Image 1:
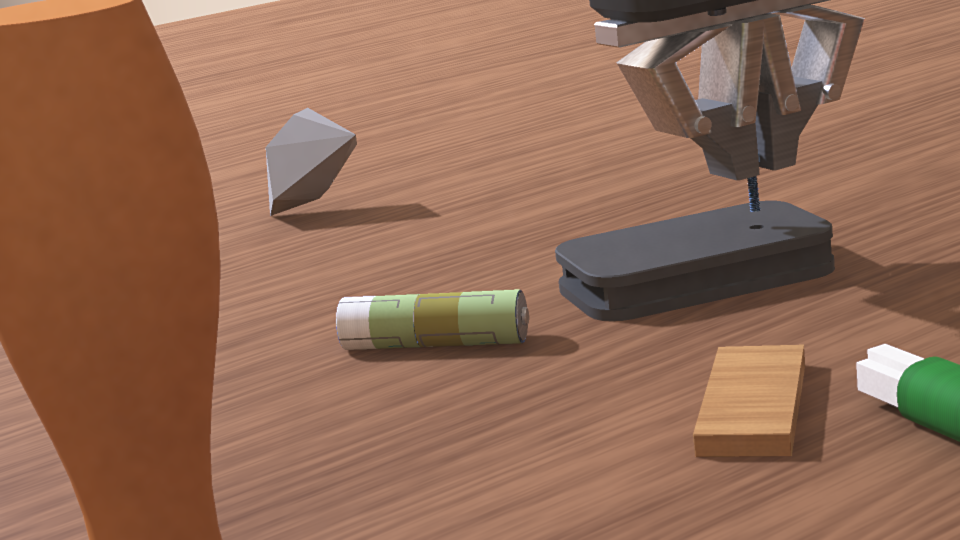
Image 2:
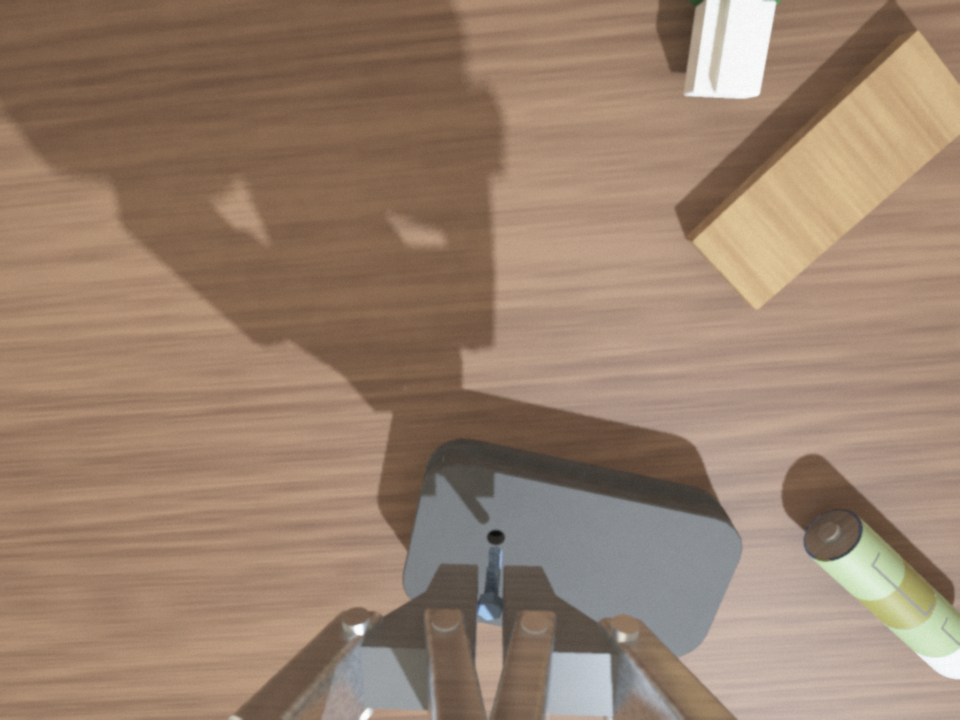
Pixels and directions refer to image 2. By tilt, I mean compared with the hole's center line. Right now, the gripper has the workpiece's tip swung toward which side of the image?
Right

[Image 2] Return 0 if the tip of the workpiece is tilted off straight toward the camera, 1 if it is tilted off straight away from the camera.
0

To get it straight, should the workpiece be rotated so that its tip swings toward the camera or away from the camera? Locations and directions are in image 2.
Away from the camera

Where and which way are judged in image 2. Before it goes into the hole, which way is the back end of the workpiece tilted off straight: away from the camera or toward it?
The back end is tilted 7° away from the camera.
